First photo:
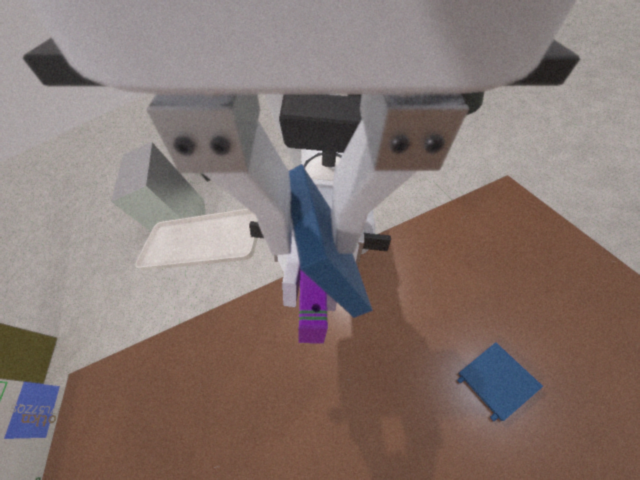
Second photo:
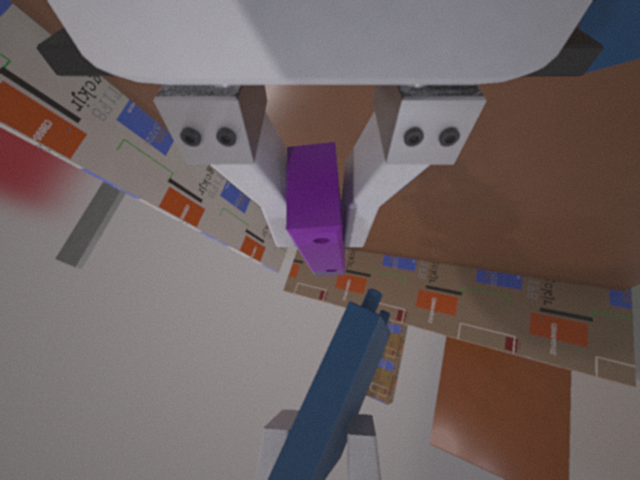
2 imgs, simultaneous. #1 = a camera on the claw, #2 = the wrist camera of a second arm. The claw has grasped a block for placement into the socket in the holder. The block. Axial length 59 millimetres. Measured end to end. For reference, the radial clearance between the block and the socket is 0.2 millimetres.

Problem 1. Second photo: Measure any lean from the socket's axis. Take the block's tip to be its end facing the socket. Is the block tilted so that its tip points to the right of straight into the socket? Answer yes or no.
yes
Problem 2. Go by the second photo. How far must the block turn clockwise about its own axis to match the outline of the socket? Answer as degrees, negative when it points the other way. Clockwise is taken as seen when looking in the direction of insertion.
11.3
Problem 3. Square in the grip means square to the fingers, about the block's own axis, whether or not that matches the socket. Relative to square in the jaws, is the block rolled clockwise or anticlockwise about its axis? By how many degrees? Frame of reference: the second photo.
Anticlockwise, 10.5°
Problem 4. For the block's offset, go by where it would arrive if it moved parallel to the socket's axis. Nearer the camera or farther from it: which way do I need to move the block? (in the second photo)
Nearer the camera.
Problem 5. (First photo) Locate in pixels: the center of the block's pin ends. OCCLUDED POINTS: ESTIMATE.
(352,274)
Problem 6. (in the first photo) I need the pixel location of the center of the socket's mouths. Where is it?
(316,276)
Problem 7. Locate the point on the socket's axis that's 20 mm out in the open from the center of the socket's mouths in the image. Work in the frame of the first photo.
(318,259)
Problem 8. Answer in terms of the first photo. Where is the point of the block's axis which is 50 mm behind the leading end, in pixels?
(311,221)
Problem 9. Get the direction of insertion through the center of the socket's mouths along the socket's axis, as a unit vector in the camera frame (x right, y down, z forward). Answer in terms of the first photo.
[-0.07, 0.59, 0.81]
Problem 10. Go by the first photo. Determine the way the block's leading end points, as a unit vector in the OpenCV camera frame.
[0.42, 0.52, 0.75]
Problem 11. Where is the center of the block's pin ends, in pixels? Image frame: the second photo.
(381,302)
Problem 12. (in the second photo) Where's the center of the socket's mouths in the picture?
(327,258)
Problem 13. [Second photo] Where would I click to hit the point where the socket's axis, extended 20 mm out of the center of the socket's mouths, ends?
(329,313)
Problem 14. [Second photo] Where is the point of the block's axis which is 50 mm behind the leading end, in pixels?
(321,444)
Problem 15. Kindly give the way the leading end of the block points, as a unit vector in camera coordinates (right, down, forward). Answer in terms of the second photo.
[0.45, -0.86, 0.24]
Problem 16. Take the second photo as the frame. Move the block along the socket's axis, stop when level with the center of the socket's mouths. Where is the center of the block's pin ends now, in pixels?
(377,260)
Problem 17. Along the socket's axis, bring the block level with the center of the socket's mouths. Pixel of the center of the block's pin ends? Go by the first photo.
(348,288)
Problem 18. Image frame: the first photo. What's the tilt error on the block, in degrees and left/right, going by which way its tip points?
27.5° right
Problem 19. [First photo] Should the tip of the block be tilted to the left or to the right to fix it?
The tip should be tilted to the left.
